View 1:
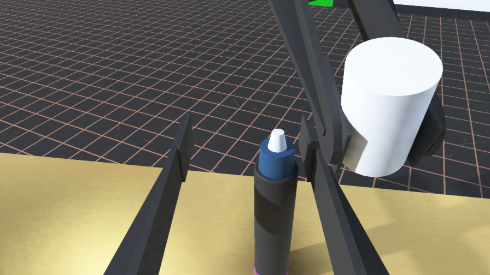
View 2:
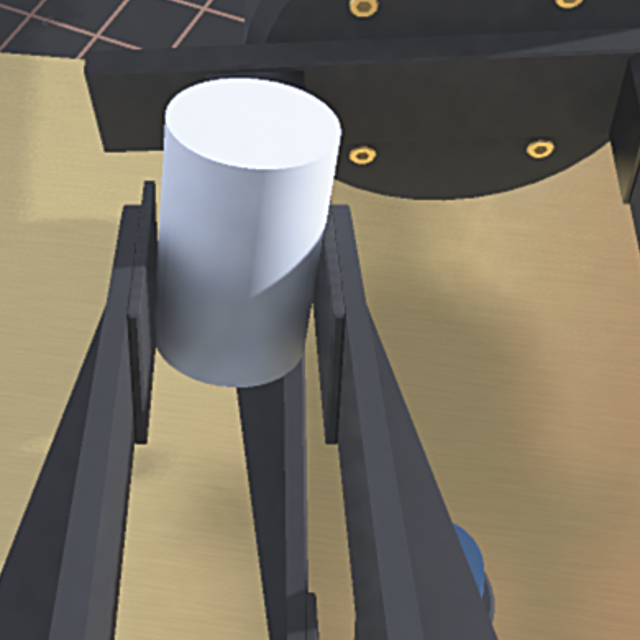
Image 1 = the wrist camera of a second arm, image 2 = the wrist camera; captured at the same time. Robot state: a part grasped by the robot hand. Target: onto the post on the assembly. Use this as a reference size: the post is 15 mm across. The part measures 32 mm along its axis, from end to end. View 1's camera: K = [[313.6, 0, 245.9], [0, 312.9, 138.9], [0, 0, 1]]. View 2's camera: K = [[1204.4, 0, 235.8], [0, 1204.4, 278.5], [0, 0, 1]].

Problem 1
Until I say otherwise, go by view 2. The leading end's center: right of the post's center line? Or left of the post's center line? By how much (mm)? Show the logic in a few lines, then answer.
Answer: Leading end at (228, 336), post at (434, 541)
Gap along the axis ≈ 10.1 mm
Pushed straight on, it lands at (233, 378)
Its miss has a component of 201.2 px left
Scale that way ≈ 7.75 px/mm
Offset = 201.2 / 7.75 = 26.0 mm
Answer: 26.0 mm left

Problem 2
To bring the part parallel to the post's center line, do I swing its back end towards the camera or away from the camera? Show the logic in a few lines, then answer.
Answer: If it were straight, the part would be seen about 35° from end-on
It's seen about 50° from end-on
Its back end leans 50 - 35 = 15° away from the camera, so its leading end points towards the camera
Answer: towards

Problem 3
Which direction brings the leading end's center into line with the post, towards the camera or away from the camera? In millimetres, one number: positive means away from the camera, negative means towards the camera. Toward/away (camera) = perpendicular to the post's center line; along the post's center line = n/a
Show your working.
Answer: View 2: leading end at (228, 336), post at (434, 541)
View 1: leading end at (370, 149), post at (278, 131)
Let g be the gap along the axis, d the offset away from view 2's camera, and s the offset to the right in view 2
s ≈ -26.0 mm
In view 2 it looks 20.3 mm out along the axis: 0.43 g + 0.88 d + 0.18 s = 20.3
In view 1 it looks -3.8 mm out along the axis: 0.82 g - 0.57 d - 0.05 s = -3.8
Solving: g = 10.1 mm, d = 23.5 mm
Answer: -23.5
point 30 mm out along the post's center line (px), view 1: (281, 56)
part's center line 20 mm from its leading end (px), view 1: (382, 102)
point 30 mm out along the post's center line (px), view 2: (455, 415)
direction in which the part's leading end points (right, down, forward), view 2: [-0.09, 0.79, 0.61]
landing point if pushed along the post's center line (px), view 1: (363, 173)
